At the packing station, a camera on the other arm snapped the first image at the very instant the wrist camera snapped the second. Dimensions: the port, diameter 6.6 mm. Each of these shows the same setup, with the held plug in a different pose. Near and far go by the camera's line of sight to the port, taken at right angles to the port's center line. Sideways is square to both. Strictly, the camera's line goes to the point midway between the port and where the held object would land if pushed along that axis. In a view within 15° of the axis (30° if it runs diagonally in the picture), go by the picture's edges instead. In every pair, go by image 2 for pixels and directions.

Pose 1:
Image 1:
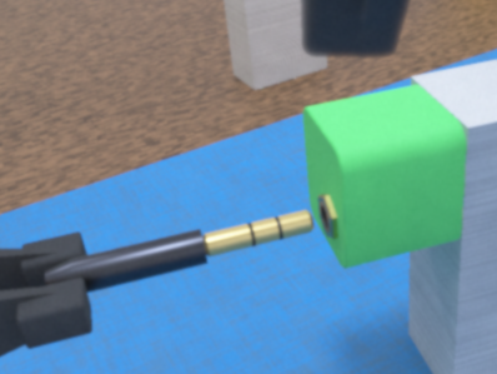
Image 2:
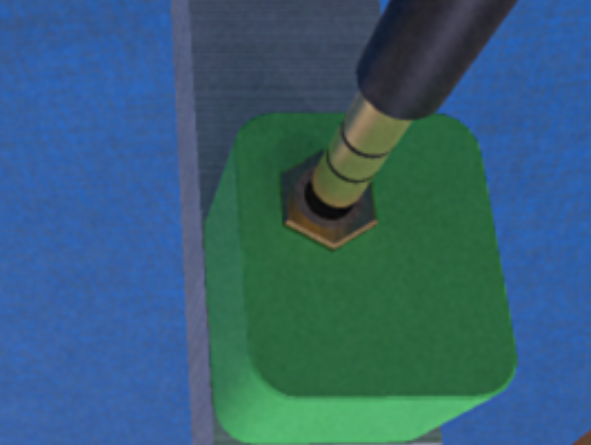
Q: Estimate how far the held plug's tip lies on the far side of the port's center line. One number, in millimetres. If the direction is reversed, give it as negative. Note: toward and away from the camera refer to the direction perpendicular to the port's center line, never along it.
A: 0.0

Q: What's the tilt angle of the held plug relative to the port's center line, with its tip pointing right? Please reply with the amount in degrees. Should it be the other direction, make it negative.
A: 0

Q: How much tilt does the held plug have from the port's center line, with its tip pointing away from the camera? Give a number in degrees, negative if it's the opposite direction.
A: 0

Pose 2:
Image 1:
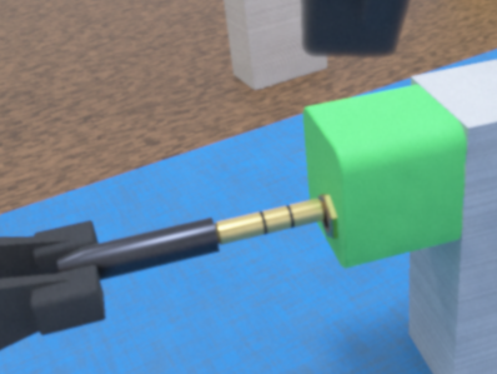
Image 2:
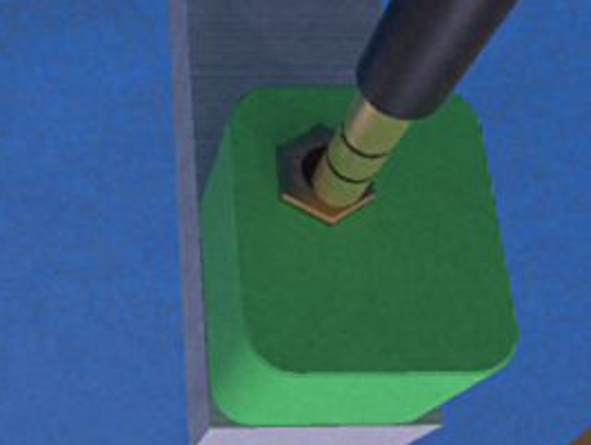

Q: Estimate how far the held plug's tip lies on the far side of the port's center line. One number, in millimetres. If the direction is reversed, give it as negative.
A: -1.3

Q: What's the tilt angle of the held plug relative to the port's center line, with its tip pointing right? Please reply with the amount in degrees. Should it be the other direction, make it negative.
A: 0

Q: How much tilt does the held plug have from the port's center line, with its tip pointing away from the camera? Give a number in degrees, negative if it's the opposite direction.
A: 0
